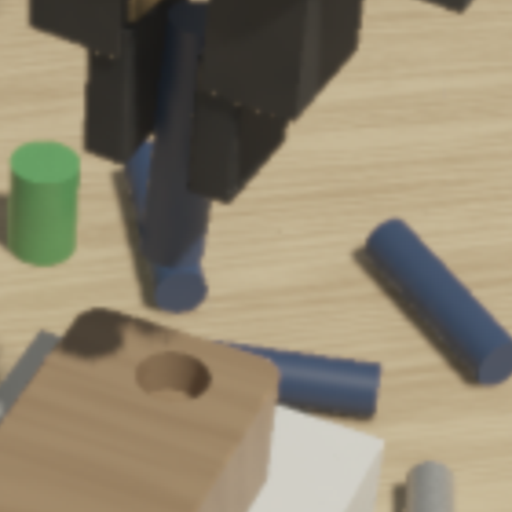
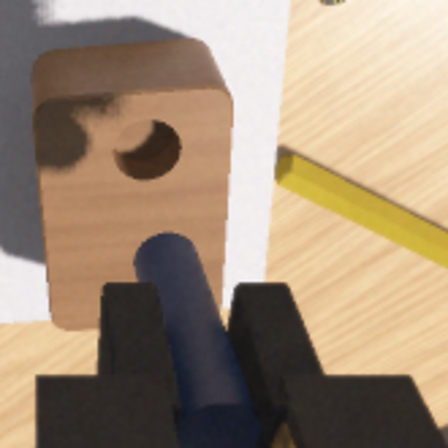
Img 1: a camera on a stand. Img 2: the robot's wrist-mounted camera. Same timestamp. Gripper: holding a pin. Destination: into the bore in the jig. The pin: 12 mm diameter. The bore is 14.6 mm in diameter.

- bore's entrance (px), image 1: (173, 376)
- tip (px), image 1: (172, 248)
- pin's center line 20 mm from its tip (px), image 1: (184, 156)
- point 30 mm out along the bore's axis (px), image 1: (183, 252)
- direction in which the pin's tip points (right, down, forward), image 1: [-0.12, 0.75, 0.65]
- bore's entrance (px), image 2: (147, 150)
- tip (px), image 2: (165, 260)
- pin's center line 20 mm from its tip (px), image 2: (184, 321)
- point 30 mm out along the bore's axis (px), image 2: (165, 226)
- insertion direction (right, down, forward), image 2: [0.00, -0.59, 0.80]
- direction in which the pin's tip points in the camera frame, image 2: [-0.02, -0.53, 0.85]
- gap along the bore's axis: 34.3 mm
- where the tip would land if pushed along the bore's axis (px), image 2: (145, 171)
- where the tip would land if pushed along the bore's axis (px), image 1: (161, 391)

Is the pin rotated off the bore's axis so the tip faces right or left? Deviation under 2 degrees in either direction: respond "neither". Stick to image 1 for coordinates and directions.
left

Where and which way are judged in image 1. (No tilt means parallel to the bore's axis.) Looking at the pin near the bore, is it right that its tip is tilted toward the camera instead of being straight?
Yes

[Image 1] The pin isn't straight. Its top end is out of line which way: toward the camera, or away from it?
away

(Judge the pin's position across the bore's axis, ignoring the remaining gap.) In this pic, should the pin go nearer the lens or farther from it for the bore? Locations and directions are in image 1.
Farther

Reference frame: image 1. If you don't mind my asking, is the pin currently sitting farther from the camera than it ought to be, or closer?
closer

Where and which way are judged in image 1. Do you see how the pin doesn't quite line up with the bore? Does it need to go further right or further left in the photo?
It needs to go further right.

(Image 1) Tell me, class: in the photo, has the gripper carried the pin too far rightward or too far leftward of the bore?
It has carried it too far leftward.
